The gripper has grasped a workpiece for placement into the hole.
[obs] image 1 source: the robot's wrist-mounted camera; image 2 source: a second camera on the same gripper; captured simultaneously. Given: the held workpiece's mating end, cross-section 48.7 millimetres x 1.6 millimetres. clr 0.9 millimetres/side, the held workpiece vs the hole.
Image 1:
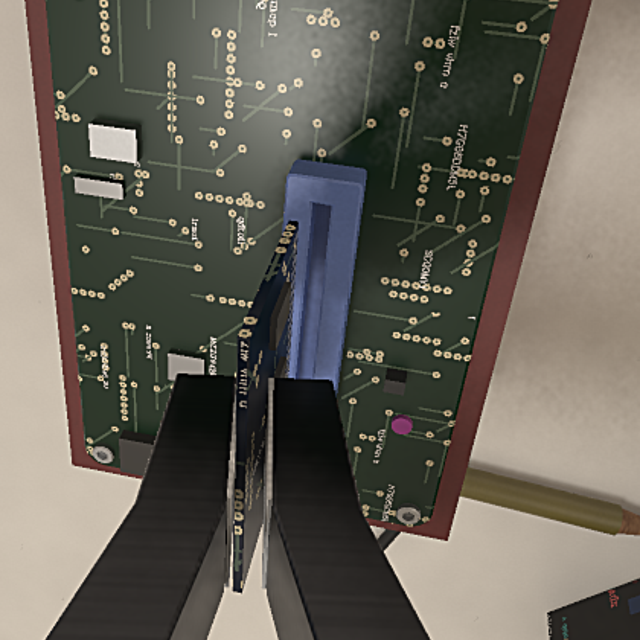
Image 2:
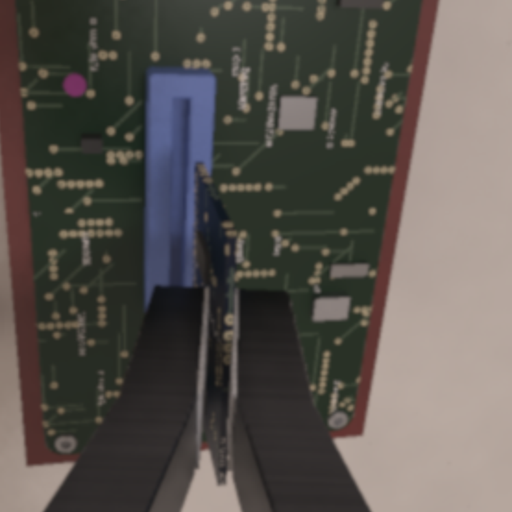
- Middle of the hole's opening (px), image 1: (309, 322)
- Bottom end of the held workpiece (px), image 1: (286, 346)
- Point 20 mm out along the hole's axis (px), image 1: (289, 383)
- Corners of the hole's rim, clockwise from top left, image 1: (312, 203), (331, 206), (307, 421), (291, 419)
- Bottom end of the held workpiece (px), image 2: (196, 274)
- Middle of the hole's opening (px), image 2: (179, 212)
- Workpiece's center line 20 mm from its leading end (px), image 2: (212, 327)
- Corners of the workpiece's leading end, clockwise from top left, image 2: (194, 163), (202, 163), (198, 370), (191, 371)
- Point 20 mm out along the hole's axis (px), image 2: (191, 252)
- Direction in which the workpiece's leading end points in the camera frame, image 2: [-0.20, -0.43, 0.88]
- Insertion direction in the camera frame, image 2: [-0.20, -0.43, 0.88]
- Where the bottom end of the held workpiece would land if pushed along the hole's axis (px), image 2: (184, 237)
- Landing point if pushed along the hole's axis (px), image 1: (304, 293)
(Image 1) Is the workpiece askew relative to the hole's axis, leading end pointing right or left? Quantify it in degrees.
0 deg
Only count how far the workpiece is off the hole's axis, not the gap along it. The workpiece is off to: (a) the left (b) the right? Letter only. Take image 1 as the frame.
a
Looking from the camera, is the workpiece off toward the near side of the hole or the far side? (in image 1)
Near side
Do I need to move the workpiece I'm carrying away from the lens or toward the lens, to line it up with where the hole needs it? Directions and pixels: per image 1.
I need to move it away from the lens.
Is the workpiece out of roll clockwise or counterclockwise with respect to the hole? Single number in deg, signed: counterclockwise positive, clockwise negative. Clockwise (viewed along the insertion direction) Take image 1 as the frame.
+1
